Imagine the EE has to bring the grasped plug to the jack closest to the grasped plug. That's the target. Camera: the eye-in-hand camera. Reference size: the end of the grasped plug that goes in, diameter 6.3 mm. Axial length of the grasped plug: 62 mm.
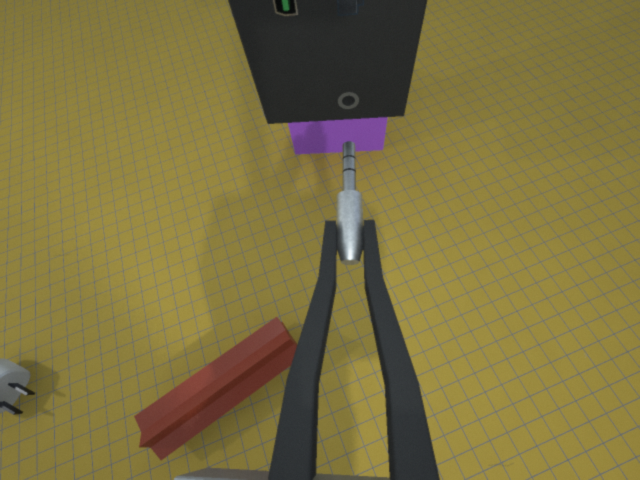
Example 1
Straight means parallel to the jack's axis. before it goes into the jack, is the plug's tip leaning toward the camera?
yes
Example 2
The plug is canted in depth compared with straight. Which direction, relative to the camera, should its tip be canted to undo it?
Away from the camera
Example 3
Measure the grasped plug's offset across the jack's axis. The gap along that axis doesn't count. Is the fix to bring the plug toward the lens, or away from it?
Toward the lens, 1.2 mm.
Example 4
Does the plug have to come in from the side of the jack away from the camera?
Yes
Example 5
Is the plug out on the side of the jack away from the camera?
Yes
